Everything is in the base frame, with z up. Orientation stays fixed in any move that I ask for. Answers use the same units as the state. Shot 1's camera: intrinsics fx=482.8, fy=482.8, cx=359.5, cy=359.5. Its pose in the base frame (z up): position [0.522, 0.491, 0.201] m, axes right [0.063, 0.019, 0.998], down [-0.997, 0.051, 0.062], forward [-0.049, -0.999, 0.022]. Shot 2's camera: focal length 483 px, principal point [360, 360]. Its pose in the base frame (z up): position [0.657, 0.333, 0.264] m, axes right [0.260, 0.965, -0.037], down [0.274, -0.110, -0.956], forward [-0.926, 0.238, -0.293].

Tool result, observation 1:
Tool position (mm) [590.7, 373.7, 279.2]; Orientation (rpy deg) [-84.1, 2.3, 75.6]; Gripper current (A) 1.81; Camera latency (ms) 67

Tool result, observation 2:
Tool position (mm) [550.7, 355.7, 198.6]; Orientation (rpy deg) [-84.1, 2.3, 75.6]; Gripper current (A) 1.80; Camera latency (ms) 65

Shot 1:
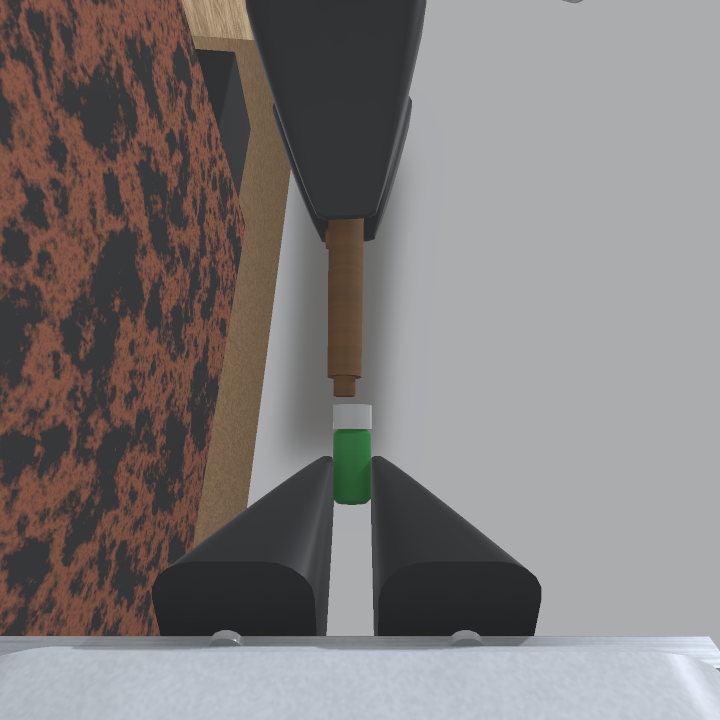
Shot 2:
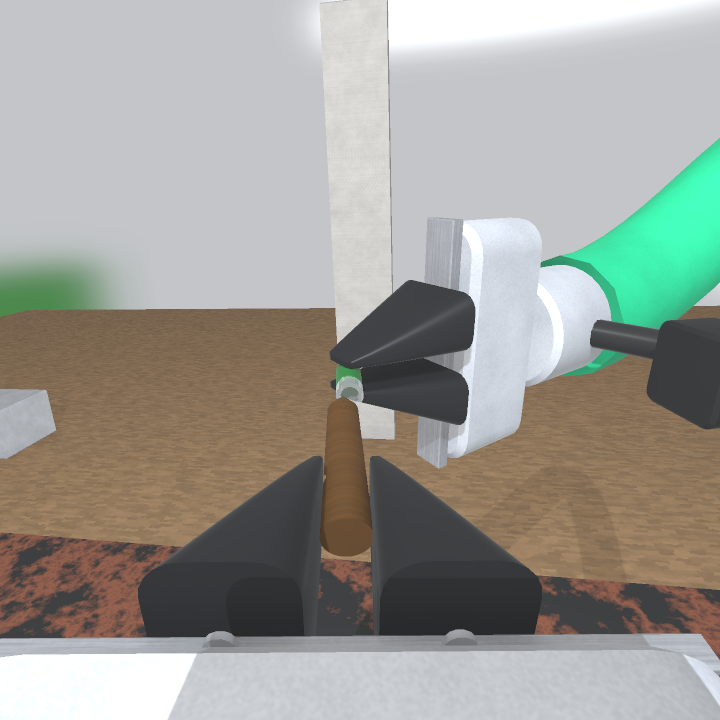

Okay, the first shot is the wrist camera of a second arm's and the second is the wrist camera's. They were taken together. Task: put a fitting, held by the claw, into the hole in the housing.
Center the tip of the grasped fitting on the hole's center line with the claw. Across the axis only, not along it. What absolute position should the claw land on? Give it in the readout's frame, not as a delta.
[551.4, 358.3, 200.7]
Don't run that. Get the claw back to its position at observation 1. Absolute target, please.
[590.7, 373.7, 279.2]
